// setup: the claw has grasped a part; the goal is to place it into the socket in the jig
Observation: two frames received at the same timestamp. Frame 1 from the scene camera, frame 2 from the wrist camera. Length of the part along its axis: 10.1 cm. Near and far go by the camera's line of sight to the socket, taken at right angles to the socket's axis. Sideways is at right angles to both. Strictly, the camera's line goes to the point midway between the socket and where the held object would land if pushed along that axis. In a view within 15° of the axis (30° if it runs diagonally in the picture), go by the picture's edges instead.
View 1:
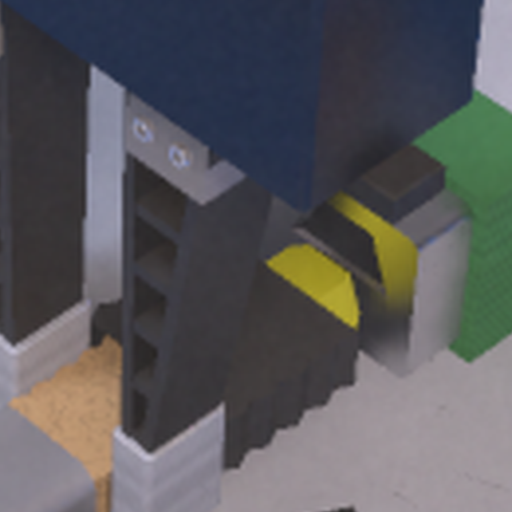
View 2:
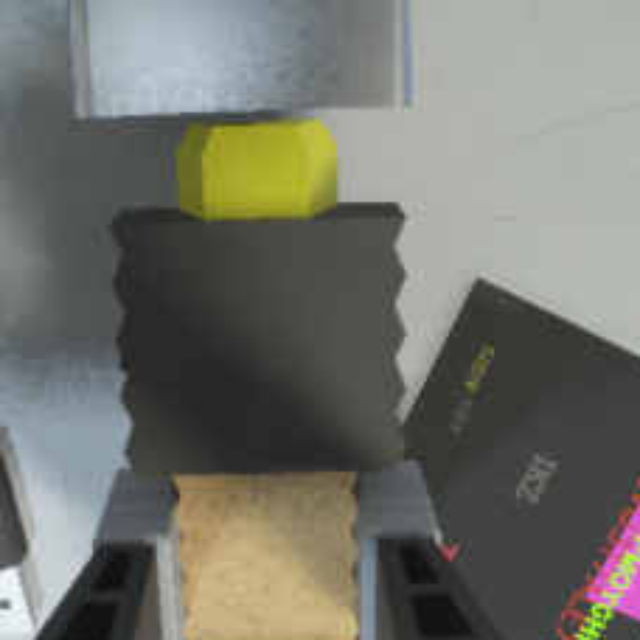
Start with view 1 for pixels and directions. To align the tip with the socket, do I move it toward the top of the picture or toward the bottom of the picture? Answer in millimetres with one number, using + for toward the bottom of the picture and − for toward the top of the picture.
-4

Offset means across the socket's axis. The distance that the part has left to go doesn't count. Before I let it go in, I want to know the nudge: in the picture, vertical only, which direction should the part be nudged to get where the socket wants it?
Up

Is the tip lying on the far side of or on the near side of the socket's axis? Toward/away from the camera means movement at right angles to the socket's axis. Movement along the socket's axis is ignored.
far side

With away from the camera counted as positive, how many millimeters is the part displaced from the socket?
6 mm

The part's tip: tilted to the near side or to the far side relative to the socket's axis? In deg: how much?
0.0°

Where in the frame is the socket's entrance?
x=341, y=238

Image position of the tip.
x=328, y=275

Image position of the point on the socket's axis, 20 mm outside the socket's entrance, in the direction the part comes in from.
x=263, y=291

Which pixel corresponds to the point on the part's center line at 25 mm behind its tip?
x=231, y=341

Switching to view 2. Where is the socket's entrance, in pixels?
x=253, y=104

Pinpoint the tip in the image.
x=255, y=123

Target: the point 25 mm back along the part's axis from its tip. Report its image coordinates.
x=261, y=314

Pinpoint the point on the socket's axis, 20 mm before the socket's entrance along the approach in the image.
x=257, y=266

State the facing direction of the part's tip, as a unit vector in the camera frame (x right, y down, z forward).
[-0.02, -0.92, -0.39]

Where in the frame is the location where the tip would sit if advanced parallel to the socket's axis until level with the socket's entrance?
x=254, y=100

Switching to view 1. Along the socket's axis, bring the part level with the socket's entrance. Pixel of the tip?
x=339, y=267
